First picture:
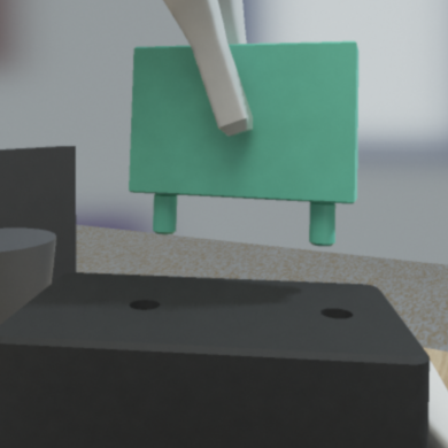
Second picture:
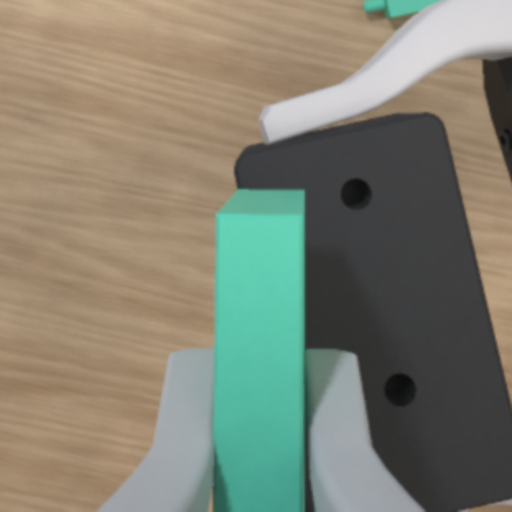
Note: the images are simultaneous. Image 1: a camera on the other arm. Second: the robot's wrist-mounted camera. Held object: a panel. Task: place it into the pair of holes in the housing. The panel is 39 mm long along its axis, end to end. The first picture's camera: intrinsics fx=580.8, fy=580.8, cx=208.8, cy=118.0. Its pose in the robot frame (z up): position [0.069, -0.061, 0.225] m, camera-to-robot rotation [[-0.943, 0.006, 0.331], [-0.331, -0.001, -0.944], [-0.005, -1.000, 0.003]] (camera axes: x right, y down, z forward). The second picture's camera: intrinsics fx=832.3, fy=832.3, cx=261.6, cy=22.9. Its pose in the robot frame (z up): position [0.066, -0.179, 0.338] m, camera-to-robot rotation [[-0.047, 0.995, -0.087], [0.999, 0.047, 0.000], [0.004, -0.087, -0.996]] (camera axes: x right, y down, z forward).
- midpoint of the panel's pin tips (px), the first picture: [239, 238]
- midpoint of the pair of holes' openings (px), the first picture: [239, 309]
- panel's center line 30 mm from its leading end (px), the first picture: [243, 92]
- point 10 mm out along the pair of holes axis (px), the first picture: [240, 251]
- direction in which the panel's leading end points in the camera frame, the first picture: [-0.03, 1.00, -0.06]
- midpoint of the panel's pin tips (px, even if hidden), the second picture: [273, 330]
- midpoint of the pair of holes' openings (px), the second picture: [377, 290]
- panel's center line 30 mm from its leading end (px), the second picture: [262, 393]
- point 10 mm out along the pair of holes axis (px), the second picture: [386, 304]
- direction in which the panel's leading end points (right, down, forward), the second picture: [0.06, 0.10, 0.99]
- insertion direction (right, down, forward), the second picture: [0.00, 0.11, 0.99]
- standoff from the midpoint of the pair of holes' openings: 8 mm
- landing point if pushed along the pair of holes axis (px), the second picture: [272, 317]
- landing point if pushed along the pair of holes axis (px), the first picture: [239, 279]
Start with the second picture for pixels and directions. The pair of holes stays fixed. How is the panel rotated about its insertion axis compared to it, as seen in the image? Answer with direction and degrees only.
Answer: clockwise 13 degrees
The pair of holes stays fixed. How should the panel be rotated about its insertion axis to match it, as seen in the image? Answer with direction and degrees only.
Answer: counterclockwise 13 degrees
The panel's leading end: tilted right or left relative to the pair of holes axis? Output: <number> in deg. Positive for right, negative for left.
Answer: 3
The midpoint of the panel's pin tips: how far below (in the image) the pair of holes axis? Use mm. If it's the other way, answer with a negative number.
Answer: 4
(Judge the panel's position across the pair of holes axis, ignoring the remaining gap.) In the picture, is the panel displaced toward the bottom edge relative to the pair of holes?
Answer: Yes
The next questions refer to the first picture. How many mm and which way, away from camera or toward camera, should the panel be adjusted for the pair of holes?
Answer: 18 mm toward the camera.
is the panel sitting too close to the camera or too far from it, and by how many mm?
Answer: too far from the camera, 18 mm
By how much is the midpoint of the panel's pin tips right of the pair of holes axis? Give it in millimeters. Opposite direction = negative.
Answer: 0
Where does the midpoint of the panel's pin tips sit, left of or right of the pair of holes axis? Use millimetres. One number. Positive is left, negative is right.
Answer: 0
